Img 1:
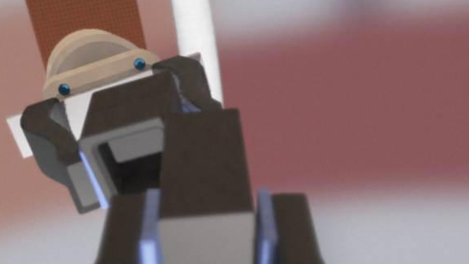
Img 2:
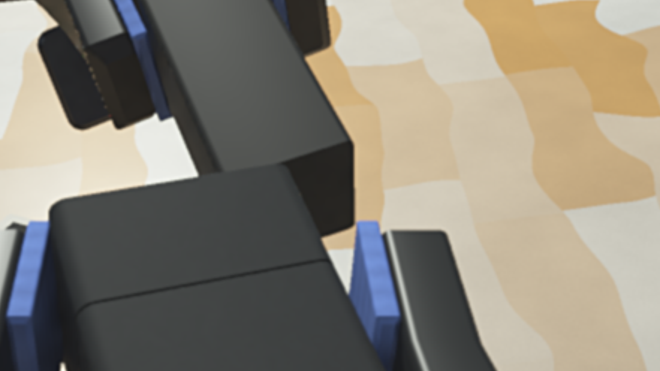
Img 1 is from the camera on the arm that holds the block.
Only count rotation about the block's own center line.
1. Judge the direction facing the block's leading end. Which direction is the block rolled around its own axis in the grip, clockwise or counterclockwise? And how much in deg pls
clockwise, 4°

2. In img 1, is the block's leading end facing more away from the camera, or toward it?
away

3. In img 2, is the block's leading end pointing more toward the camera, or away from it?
toward
